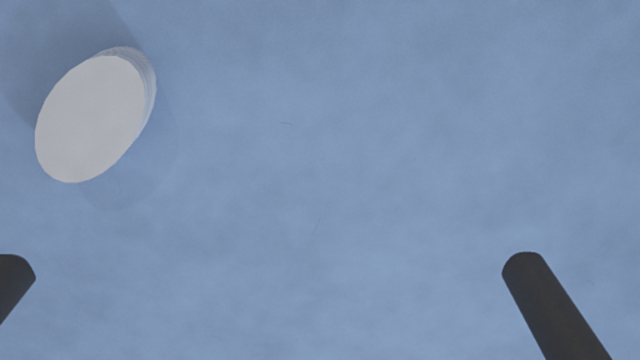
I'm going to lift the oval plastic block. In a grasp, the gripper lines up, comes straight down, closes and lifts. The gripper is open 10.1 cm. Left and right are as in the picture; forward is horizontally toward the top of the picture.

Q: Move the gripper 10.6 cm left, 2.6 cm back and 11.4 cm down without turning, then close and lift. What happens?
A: It's held firmly, and lifts cleanly.

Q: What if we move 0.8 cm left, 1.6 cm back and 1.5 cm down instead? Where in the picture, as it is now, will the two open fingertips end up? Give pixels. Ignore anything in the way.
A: (65, 263) and (432, 261)

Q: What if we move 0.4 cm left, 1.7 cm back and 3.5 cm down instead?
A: (114, 220) and (428, 219)

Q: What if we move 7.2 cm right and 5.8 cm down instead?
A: (349, 137) and (637, 137)

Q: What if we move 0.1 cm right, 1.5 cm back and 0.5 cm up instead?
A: (57, 326) and (495, 323)
